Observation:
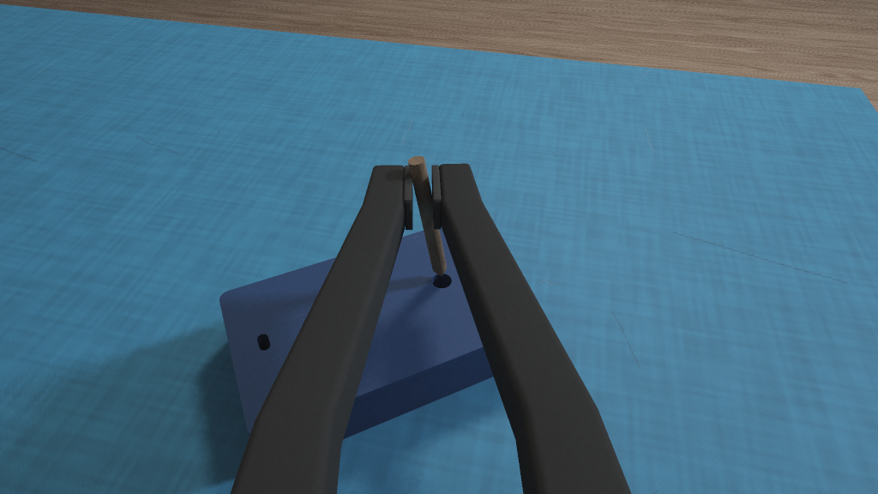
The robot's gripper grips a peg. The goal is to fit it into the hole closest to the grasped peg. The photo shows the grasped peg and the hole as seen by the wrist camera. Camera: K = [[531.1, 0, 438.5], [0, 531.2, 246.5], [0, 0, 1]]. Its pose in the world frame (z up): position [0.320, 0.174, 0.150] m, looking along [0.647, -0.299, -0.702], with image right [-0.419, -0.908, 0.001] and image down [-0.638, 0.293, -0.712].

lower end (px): (441, 274)
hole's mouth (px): (441, 280)
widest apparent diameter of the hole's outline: 20 px
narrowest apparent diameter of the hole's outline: 15 px
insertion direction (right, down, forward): [0.00, 0.71, 0.70]
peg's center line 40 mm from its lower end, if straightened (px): (441, 176)
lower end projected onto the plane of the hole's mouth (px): (441, 277)
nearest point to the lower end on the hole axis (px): (441, 277)

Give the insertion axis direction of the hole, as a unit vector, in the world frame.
[0.00, 0.00, -1.00]

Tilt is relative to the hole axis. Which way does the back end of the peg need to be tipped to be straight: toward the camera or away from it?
The back end needs to be tipped toward the camera.

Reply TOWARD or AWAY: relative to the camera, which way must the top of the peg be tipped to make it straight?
TOWARD

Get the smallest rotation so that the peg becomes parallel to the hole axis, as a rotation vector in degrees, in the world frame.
[7, -8, 0]

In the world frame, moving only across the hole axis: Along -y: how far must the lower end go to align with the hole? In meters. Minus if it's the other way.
-0.0004

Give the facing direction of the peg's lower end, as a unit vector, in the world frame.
[-0.14, -0.11, -0.98]

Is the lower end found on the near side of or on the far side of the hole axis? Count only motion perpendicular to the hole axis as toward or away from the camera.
far side

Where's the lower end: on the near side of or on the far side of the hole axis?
far side

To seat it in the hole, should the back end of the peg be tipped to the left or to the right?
right

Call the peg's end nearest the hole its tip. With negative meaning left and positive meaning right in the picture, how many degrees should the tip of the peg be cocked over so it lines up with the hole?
-9°
